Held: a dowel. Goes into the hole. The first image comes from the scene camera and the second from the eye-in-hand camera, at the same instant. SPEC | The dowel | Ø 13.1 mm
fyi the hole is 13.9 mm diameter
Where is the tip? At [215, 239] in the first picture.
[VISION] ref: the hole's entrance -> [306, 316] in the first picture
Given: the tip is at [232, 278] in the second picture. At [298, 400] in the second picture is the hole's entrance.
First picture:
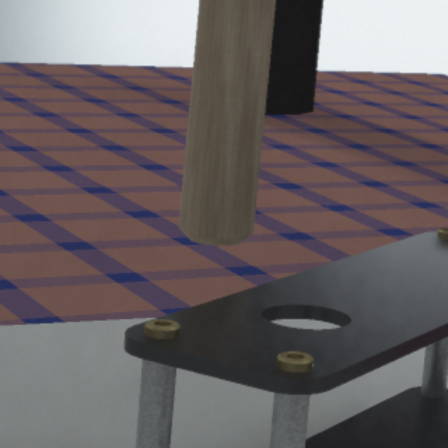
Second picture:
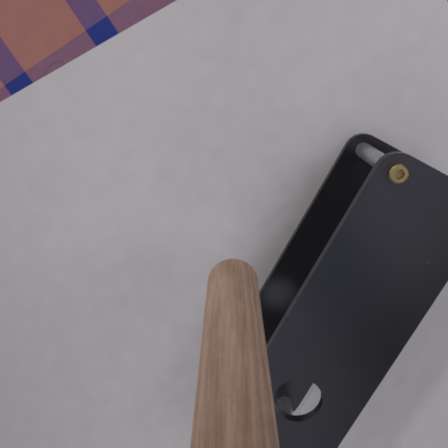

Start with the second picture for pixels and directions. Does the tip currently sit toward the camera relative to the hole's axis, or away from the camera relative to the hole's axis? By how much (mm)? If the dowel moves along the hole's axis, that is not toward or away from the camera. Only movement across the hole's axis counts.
toward, 40.3 mm
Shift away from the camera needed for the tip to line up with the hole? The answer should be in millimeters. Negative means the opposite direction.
40.3
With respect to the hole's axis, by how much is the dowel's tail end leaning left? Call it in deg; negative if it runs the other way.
0
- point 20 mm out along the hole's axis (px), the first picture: [318, 191]
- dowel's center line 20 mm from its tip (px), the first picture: [225, 128]
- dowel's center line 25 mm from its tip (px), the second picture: [233, 330]
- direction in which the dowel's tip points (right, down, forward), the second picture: [-0.01, -0.18, 0.98]
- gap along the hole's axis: 1.9 mm
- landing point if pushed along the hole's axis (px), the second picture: [232, 275]
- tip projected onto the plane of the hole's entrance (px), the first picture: [214, 250]
